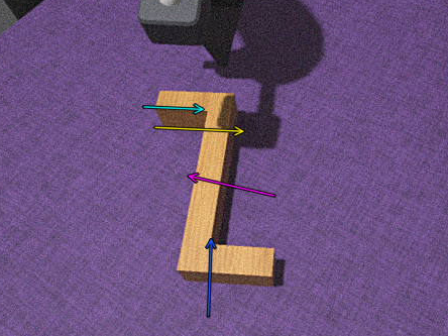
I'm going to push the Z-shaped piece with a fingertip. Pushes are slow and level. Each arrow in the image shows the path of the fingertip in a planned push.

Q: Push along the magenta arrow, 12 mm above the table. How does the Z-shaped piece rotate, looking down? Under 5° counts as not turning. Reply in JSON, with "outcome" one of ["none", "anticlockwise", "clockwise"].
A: {"outcome": "none"}

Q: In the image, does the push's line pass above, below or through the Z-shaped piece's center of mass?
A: Through it

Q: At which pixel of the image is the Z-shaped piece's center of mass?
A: (211, 180)

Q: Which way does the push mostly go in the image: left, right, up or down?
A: left

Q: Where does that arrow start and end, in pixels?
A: From (274, 195) to (189, 176)
